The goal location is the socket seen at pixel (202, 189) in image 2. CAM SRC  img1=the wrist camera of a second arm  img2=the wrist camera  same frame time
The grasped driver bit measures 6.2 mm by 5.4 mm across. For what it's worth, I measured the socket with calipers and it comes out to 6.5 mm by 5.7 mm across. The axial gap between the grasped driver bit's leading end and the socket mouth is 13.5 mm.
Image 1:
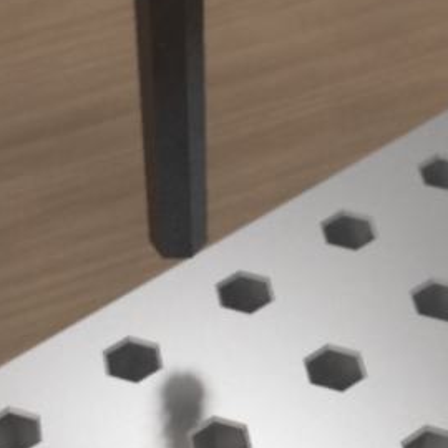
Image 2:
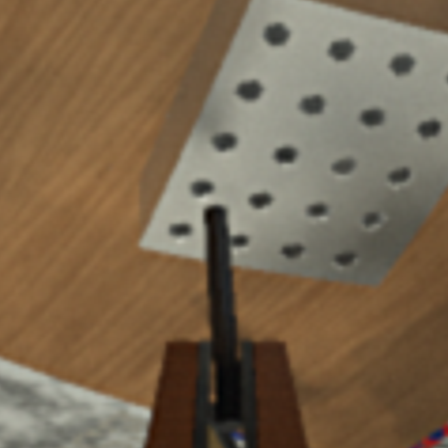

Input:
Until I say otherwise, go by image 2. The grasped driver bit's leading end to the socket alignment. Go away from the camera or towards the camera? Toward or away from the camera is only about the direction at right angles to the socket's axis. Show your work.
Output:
Image 2: leading end at [215, 211], socket at [202, 189]
Image 1: leading end at [178, 243], socket at [132, 359]
Let g be the gap along the axis, d the offset away from image 2's camera, and s the offset to the right in image 2
s ≈ 2.8 mm
In image 2 it looks 5.2 mm out along the axis: 0.72 g + 0.7 d - 0.01 s = 5.2
In image 1 it looks 11.8 mm out along the axis: 0.68 g - 0.6 d - 0.42 s = 11.8
Solving: g = 13.5 mm, d = -6.4 mm
Final answer: away
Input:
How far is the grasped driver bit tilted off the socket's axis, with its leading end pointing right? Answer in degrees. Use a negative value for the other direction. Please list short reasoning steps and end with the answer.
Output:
Leading end at [215, 211]
50 mm back along its center line: [228, 395]
If it were straight, that would be at [228, 395]
The difference has a component of 0.0 px right
At about 5.36 px/mm, that's 0.0 / 5.36 = 0.0 mm
Its rear end leans asin(0.0 / 50) = 0° that way
Final answer: 0
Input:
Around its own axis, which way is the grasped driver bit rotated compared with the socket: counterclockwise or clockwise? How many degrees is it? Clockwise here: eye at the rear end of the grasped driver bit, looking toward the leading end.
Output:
20 deg counterclockwise
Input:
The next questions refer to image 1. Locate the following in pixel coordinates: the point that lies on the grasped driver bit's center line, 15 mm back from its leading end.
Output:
[173, 128]
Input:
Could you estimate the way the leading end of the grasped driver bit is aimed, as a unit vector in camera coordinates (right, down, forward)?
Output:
[0.04, 0.62, 0.79]
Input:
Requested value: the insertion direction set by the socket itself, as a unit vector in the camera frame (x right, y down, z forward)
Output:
[0.04, 0.62, 0.79]
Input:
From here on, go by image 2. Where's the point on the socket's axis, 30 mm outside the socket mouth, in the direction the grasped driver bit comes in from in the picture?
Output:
[207, 284]
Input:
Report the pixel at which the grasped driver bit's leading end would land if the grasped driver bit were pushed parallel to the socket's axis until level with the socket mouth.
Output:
[212, 171]
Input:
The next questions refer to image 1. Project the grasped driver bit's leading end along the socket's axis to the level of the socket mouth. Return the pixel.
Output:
[182, 331]
